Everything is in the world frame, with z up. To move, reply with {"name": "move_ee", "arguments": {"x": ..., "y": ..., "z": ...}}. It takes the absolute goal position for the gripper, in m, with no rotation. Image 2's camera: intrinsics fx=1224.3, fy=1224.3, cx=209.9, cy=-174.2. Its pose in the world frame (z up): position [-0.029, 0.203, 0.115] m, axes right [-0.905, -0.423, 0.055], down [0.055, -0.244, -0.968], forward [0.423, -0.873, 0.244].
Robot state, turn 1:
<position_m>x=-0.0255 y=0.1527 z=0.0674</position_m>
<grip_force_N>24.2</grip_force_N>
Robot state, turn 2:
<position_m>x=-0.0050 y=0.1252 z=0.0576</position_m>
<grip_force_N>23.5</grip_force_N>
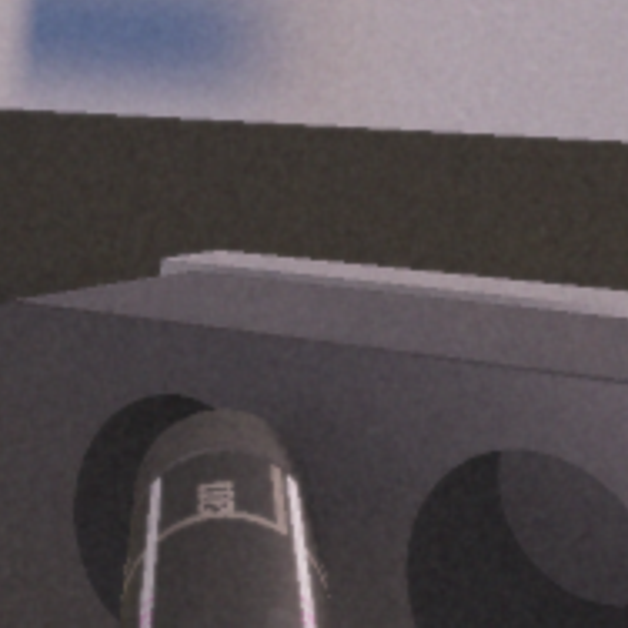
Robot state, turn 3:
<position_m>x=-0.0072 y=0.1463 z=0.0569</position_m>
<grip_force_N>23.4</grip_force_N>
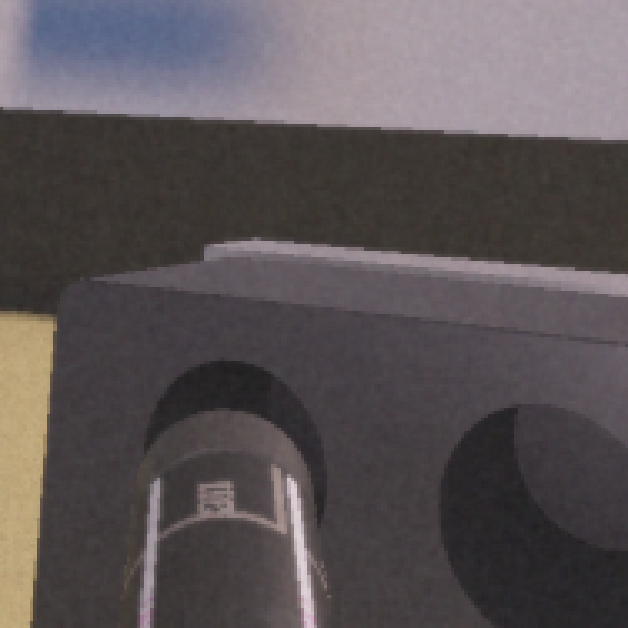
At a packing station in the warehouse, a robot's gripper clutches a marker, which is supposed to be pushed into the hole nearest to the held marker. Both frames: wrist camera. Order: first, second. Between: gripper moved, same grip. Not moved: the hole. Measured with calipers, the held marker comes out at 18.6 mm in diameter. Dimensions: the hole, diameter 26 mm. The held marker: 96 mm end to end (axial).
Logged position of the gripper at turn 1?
x=-0.0255 y=0.1527 z=0.0674
